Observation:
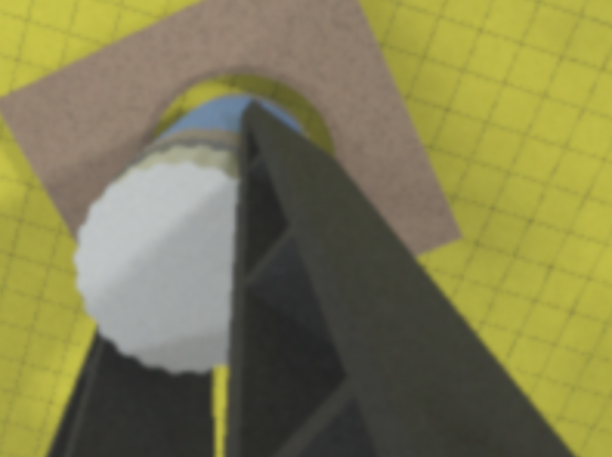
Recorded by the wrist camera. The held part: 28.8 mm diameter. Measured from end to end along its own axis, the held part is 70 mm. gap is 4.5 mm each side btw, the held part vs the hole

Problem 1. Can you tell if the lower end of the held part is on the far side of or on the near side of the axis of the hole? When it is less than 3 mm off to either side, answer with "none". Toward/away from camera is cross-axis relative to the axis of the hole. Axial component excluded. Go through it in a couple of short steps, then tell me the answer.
Leading end at [242, 164], hole at [241, 166]
Gap along the axis ≈ 3.3 mm
Pushed straight in, it lands at [242, 158]
Its miss has a component of 7.9 px to the near side
Scale that way ≈ 4.69 px/mm
Offset = 7.9 / 4.69 = 1.7 mm
Final answer: none
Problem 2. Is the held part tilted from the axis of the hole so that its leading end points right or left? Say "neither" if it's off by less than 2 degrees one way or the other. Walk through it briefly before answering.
Leading end at [242, 164]
50 mm back along its center line: [205, 228]
If it were straight, that would be at [234, 279]
The difference has a component of 32.5 px left
At about 6.83 px/mm, that's 32.5 / 6.83 = 4.8 mm
Its tail end leans asin(4.8 / 50) = 6° that way, so its leading end points right
Final answer: right
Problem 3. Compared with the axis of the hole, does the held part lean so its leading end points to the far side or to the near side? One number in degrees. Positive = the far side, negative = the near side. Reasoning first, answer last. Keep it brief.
If it were straight, the held part would be seen about 20° from end-on
It's seen about 12° from end-on
Its tail end leans 20 - 12 = 8° to the near side, so its leading end points to the far side
Final answer: 8
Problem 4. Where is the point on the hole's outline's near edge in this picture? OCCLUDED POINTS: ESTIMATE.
[247, 75]
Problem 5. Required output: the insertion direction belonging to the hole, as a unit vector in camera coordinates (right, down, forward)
[0.04, -0.35, 0.94]
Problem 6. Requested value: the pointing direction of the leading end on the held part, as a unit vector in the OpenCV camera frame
[0.12, -0.20, 0.97]
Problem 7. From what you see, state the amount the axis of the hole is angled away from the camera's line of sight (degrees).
20
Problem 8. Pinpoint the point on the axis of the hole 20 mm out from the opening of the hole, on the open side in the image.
[239, 204]
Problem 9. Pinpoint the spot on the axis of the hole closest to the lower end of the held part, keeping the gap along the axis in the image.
[241, 172]
